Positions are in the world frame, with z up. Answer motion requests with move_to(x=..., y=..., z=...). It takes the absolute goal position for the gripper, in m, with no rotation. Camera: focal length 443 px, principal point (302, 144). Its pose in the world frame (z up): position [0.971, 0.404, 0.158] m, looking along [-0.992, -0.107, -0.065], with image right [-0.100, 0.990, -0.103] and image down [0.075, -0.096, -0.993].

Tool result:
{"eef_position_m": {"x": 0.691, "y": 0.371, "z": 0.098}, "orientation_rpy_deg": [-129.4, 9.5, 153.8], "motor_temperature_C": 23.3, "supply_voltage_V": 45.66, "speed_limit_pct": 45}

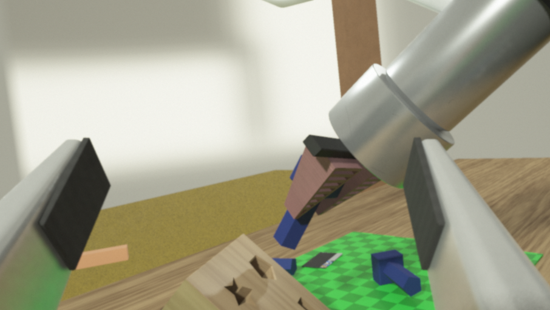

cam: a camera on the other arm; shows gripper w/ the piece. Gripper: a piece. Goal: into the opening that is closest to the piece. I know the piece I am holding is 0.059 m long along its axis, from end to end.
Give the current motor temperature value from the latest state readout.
23.3 C
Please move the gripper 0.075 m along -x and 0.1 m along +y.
move_to(x=0.616, y=0.471, z=0.098)
